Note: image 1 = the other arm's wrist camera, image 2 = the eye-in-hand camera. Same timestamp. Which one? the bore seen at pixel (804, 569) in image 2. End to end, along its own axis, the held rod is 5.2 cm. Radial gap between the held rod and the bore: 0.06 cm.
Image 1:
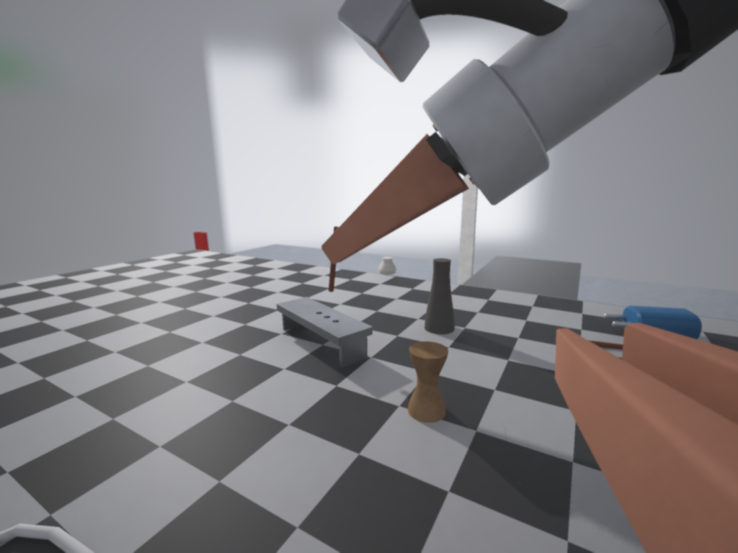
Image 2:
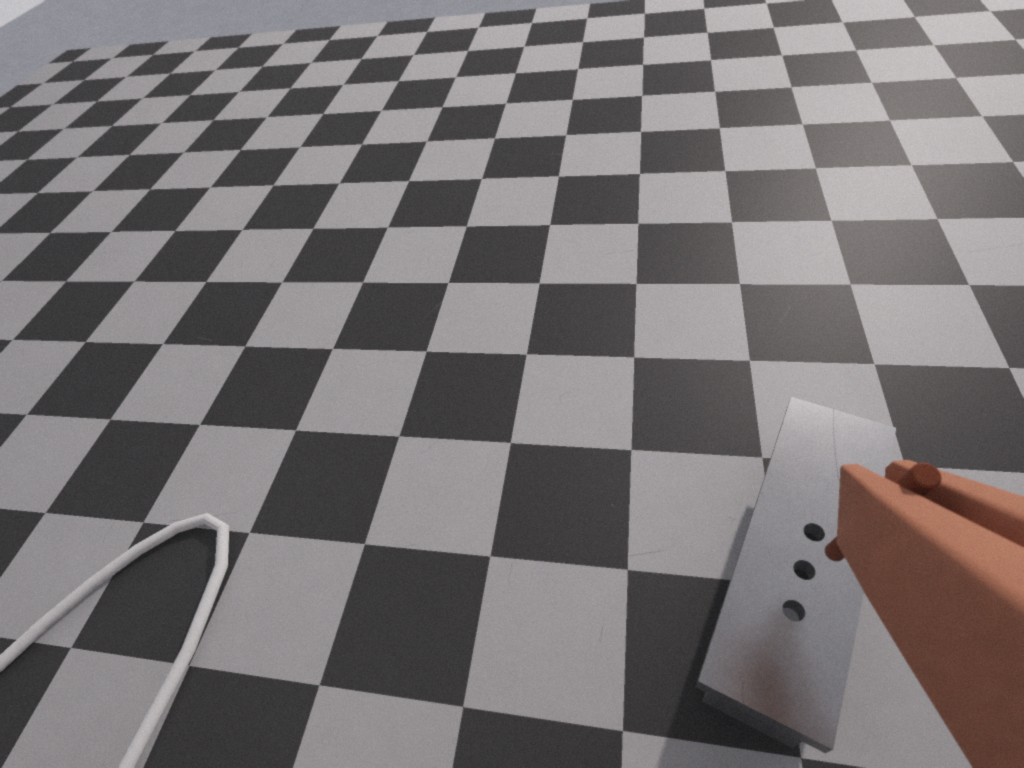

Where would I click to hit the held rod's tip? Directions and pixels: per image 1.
[331, 291]
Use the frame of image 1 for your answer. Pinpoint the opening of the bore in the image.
[327, 317]
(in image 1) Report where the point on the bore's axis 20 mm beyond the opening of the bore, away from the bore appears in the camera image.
[326, 293]
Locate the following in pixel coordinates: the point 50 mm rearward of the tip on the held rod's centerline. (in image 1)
[336, 228]
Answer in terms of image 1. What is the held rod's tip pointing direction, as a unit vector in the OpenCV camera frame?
[-0.12, 0.93, 0.36]
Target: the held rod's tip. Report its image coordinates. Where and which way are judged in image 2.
[834, 552]
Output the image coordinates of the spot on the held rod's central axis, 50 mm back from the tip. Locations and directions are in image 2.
[922, 477]
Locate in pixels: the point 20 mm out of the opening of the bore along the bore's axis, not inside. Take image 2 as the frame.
[825, 538]
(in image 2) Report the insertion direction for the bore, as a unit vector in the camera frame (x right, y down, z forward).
[0.13, 0.62, 0.77]
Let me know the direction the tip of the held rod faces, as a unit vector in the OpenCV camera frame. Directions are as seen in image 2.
[0.18, 0.49, 0.85]
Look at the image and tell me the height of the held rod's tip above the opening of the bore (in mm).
22.0 mm
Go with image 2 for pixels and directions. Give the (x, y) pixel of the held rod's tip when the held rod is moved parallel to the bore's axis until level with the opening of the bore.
[809, 586]
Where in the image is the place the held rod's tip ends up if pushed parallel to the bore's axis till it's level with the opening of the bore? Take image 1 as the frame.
[332, 317]
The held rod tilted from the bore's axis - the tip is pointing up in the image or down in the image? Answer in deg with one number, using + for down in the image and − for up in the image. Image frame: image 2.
-9
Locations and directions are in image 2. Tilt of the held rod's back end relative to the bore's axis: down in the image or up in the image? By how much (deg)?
Down, 9°
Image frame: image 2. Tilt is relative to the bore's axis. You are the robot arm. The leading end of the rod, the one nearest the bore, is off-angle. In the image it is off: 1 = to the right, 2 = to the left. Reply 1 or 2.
1
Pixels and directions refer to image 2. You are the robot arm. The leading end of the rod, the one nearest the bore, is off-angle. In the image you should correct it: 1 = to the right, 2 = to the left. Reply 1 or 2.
2
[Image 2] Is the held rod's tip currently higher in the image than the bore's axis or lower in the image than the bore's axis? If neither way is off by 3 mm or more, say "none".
Lower
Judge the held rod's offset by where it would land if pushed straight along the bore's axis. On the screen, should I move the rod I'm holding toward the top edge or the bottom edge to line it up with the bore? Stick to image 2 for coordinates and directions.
top
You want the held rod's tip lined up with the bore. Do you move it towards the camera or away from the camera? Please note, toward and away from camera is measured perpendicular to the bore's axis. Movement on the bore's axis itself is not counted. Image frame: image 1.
Away
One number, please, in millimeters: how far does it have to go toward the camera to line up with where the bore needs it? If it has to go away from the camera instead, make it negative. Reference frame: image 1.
-2.1 mm
